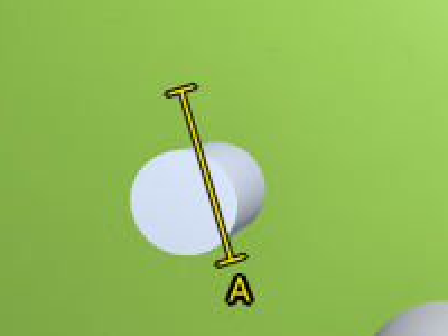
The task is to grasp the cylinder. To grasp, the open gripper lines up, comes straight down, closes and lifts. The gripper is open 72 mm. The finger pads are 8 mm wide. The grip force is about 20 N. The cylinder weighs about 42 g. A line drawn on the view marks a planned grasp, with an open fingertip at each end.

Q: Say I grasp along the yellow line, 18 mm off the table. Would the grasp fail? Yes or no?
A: No
